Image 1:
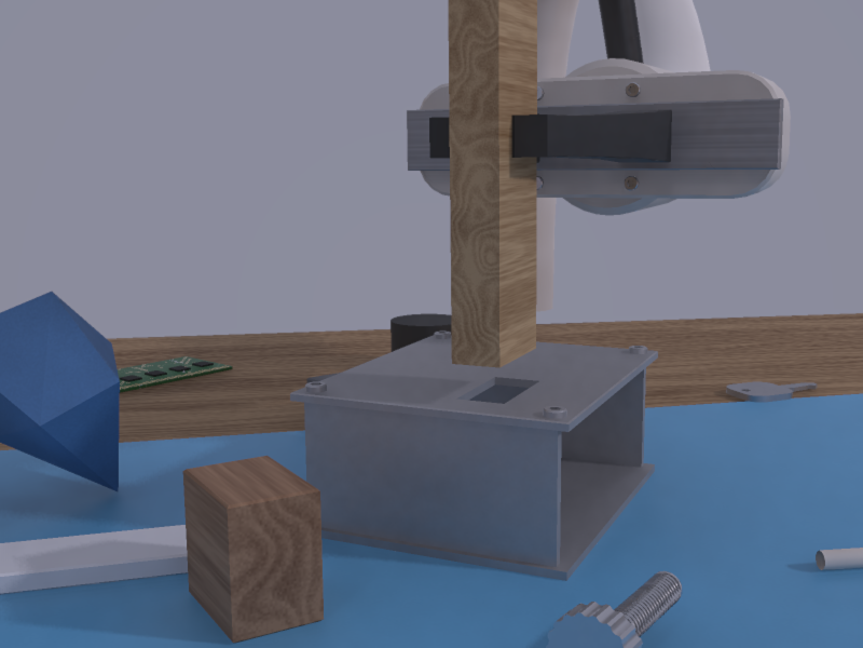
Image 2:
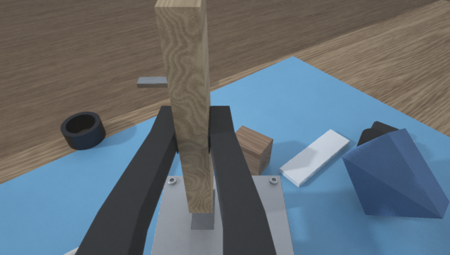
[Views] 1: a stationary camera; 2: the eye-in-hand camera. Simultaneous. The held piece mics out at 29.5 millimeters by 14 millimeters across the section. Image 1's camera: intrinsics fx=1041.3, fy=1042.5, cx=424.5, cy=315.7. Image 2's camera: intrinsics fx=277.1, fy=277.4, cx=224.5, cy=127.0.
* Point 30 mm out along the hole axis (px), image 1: (499, 286)
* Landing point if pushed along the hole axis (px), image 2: (203, 201)
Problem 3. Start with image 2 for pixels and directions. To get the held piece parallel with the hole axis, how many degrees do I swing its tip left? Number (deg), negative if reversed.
0
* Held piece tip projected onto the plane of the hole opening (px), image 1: (495, 393)
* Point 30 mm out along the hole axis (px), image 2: (200, 180)
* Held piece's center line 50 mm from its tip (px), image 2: (196, 137)
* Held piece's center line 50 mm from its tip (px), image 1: (494, 177)
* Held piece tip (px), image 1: (495, 355)
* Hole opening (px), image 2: (203, 208)
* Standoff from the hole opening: 11.0 mm
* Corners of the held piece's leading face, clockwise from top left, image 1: (451, 363), (491, 344), (536, 348), (499, 367)
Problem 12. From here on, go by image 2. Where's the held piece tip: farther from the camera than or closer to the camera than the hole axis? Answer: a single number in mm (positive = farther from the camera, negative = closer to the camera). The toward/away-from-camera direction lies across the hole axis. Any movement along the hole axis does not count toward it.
5.0
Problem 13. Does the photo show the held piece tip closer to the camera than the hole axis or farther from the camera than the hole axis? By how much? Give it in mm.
Farther, 5.0 mm
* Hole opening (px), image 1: (499, 389)
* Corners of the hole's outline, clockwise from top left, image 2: (194, 189), (215, 189), (214, 229), (190, 229)
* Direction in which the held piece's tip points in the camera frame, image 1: [0.01, 0.99, 0.16]
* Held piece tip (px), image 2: (202, 192)
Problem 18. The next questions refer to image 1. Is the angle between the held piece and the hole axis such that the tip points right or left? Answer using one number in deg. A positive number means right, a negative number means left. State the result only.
0
